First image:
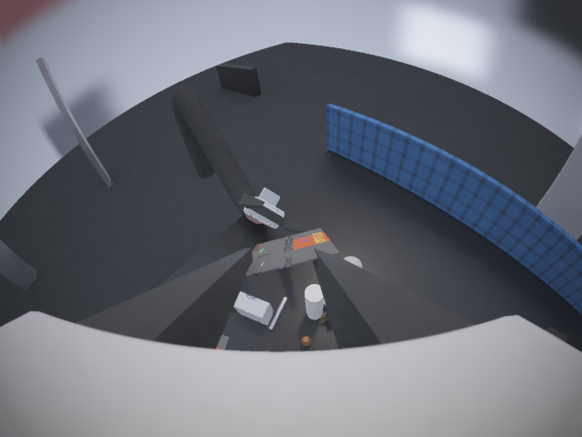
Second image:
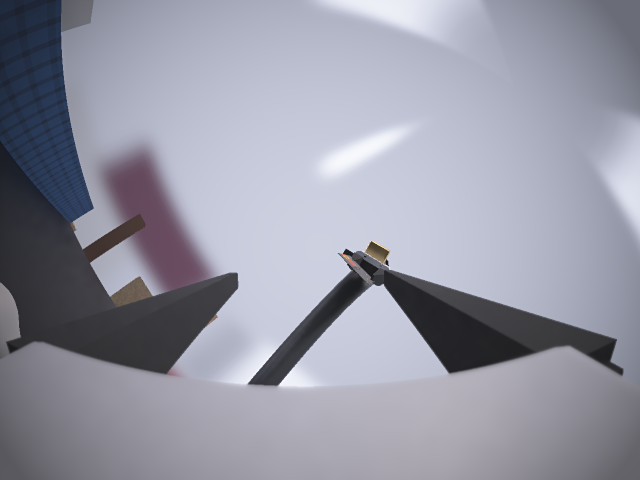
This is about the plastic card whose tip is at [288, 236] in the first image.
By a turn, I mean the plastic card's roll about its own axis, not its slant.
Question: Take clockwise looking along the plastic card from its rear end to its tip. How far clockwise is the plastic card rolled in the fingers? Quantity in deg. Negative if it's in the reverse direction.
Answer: -14
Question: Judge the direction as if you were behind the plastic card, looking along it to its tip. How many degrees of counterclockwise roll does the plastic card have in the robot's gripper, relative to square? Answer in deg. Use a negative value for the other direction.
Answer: 14
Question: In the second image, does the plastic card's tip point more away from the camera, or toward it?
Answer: Toward
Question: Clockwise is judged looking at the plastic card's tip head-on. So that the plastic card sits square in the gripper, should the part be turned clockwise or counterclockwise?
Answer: Counterclockwise
